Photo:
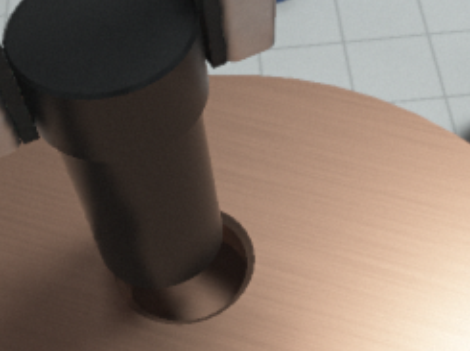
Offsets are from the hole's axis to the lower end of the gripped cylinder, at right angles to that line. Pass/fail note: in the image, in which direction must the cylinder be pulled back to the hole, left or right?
Right
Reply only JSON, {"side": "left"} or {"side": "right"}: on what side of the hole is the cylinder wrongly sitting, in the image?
{"side": "left"}
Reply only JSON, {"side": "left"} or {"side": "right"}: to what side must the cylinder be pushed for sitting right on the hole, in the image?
{"side": "right"}
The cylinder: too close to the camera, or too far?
Too far
